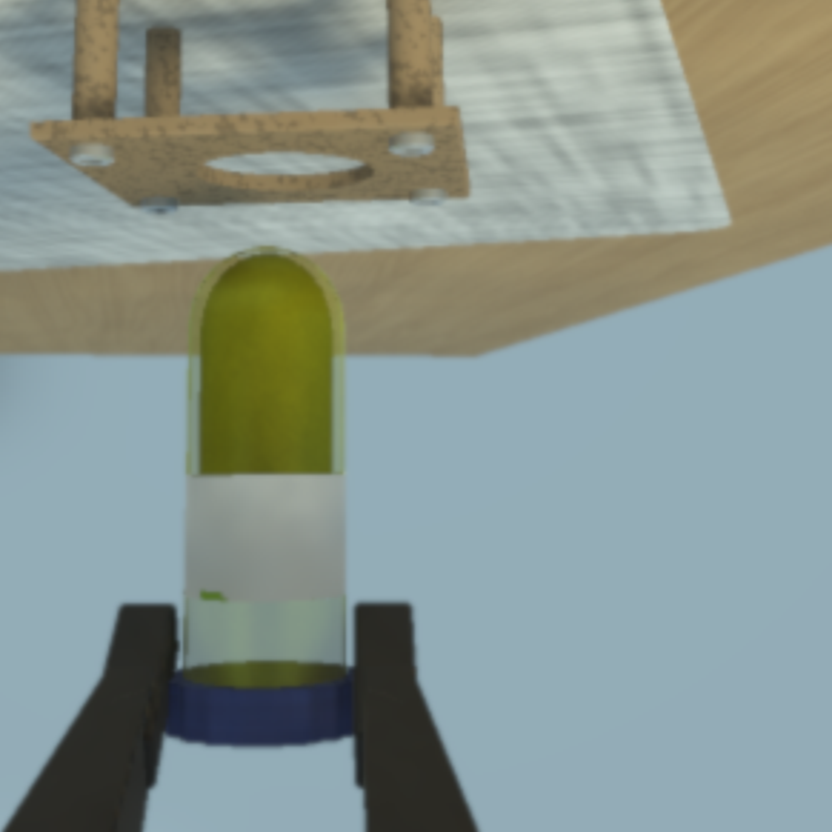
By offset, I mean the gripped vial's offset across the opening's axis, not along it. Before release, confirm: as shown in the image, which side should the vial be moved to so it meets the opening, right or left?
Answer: Right
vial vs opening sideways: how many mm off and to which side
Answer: 2.1 mm, left
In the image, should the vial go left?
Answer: No
